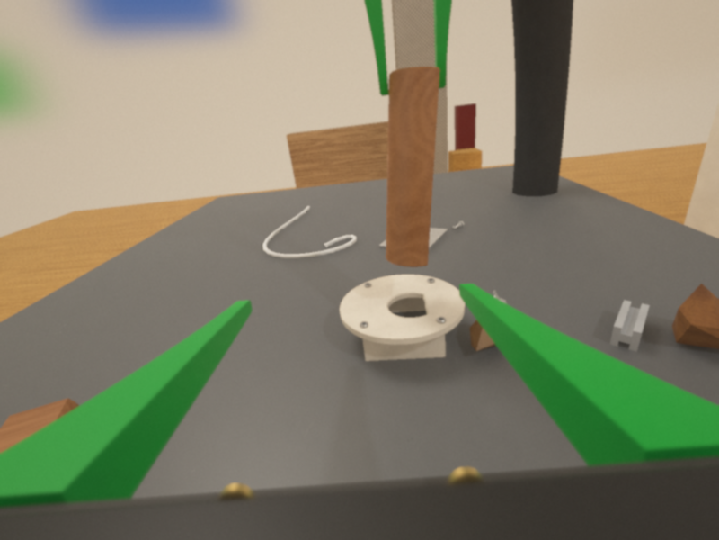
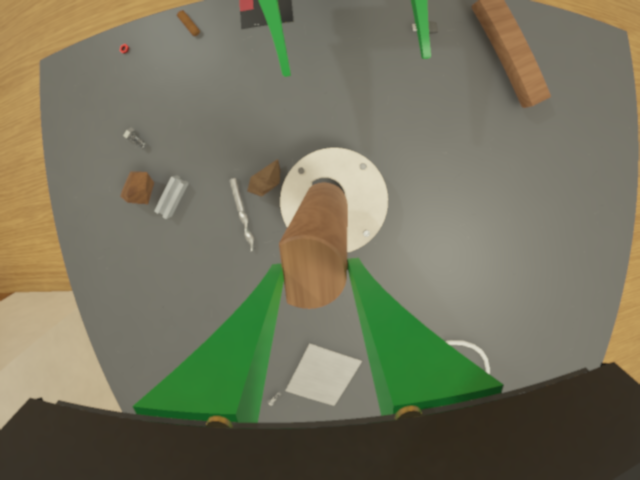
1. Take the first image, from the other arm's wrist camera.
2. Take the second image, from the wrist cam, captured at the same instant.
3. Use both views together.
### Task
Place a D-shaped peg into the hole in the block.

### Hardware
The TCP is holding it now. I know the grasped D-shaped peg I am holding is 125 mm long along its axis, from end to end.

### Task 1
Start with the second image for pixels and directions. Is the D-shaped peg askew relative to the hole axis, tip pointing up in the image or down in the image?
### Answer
up

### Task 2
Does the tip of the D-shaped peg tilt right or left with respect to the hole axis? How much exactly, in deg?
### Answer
right, 5°
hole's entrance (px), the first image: (411, 303)
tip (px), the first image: (410, 259)
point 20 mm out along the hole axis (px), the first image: (410, 281)
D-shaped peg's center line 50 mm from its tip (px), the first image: (413, 191)
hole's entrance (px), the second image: (324, 198)
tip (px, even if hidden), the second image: (324, 205)
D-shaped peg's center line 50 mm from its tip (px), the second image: (319, 224)
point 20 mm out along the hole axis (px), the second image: (325, 201)
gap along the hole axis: 3.9 cm
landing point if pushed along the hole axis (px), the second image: (323, 198)
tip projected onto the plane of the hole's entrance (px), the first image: (413, 303)
